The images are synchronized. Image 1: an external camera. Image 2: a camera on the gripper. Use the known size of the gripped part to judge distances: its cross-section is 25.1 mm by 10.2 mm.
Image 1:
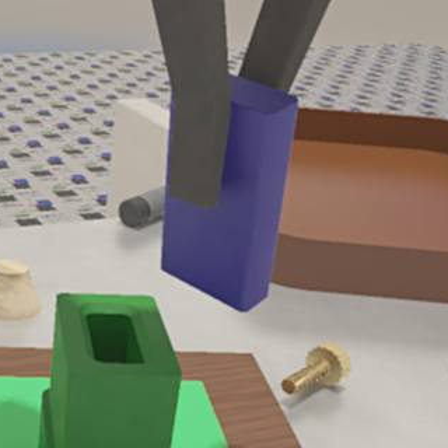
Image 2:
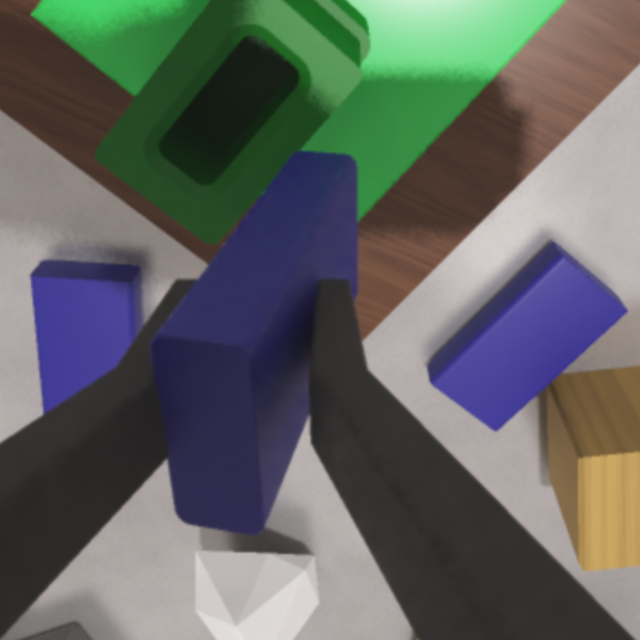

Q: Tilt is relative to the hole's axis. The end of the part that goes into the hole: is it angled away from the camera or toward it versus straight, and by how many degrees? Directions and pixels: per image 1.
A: Away from the camera, 12.9°
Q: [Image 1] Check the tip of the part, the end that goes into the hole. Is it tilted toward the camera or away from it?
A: Away from it
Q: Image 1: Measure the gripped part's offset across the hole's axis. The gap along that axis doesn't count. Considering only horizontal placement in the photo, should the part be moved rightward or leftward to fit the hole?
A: It should be moved leftward.
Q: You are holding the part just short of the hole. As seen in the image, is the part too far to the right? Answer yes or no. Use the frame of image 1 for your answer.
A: Yes
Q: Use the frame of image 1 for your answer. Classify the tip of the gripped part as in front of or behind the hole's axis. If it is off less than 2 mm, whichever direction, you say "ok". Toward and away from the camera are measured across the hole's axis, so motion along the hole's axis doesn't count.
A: Behind
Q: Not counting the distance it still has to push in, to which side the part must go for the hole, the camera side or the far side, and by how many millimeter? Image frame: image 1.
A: To the camera side, 5.1 mm.
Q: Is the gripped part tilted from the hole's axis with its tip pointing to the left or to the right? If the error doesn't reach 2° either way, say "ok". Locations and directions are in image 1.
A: Right
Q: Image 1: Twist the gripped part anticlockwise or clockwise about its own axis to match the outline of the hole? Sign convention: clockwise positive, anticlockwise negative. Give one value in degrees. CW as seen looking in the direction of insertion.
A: 40.9
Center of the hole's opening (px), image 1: (114, 331)
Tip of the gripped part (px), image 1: (212, 281)
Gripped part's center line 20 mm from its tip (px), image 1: (220, 208)
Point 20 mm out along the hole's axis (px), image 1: (122, 253)
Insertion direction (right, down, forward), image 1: [-0.05, 0.89, 0.45]
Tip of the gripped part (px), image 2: (325, 227)
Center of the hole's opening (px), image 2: (226, 115)
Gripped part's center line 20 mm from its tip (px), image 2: (288, 296)
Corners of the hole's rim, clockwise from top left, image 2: (248, 30), (305, 78), (205, 195), (149, 152)
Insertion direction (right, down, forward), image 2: [-0.02, -0.38, 0.93]
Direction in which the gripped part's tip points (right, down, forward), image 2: [0.19, -0.45, 0.87]
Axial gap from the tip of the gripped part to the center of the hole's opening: 13.6 mm
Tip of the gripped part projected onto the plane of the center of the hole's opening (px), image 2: (328, 197)
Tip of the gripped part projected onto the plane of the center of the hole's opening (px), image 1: (204, 333)
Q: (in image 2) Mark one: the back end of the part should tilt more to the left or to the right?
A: right
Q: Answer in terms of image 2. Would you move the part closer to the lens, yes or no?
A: Yes
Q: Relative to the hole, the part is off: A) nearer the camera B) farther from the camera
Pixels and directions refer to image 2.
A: B
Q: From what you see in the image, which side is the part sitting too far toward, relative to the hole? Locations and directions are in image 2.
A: The right
